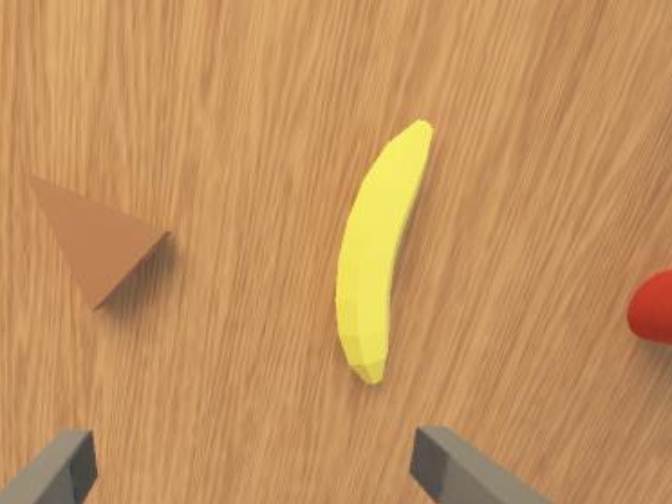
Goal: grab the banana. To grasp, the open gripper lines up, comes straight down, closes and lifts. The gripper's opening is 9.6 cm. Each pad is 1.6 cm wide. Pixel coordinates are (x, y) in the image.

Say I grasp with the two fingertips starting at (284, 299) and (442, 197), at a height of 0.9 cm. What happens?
It's held firmly, and lifts cleanly.
